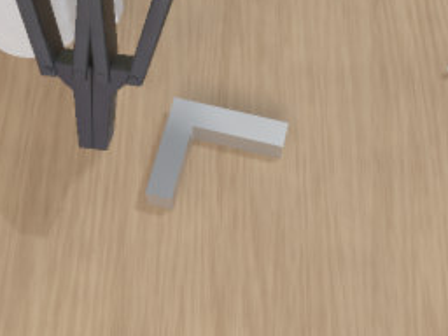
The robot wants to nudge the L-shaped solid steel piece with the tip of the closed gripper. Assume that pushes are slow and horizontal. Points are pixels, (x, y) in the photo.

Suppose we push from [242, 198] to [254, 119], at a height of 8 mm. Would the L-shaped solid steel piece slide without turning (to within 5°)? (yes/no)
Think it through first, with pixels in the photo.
In the photo, it goes mostly up.
The center of mass is at [205, 142].
The push's line passes right of the center of mass.
Pushing up, right of the center of mass, turns it counterclockwise.
Answer: no
